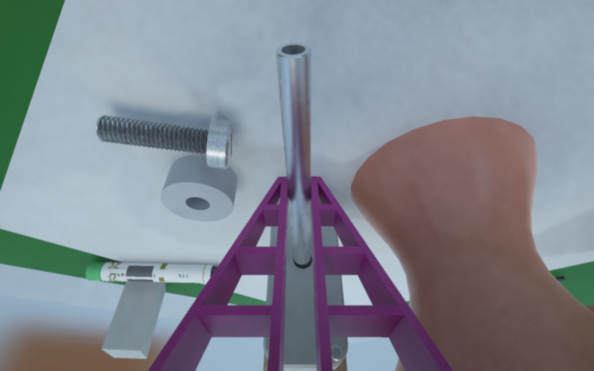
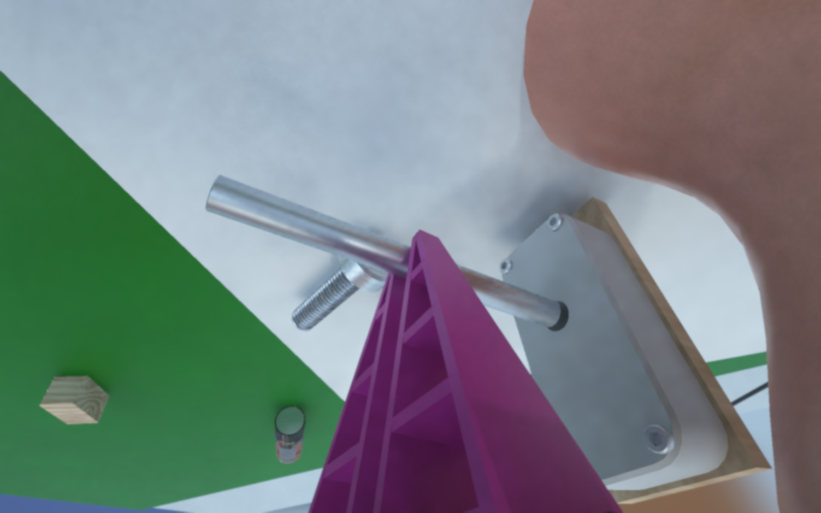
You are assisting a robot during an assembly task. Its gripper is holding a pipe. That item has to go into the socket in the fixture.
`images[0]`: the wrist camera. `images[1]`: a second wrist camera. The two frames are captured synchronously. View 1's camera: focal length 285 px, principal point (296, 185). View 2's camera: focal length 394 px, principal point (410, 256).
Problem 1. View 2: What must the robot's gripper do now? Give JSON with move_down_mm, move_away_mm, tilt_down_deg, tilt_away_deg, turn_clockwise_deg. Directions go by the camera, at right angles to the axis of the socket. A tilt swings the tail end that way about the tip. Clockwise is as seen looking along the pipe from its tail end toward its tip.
{"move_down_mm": 0.1, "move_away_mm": -0.7, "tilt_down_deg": 3, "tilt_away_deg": -5, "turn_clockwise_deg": 0}
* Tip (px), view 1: (302, 256)
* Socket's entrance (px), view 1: (302, 259)
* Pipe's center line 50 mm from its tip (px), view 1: (299, 192)
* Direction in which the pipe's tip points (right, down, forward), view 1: [0.03, 0.68, 0.73]
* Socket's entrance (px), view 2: (555, 315)
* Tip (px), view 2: (549, 313)
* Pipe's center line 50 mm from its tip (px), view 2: (415, 265)
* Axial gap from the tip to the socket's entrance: 2.2 mm
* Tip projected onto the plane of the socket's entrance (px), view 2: (554, 315)
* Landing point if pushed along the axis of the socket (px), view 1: (302, 258)

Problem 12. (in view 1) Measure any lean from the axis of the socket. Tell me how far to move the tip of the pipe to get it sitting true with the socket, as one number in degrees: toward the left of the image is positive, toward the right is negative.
2°

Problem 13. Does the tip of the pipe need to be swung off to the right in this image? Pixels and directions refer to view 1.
No.

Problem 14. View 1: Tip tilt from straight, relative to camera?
5° toward the camera.

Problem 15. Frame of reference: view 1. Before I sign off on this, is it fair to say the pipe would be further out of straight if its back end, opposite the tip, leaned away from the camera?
Yes
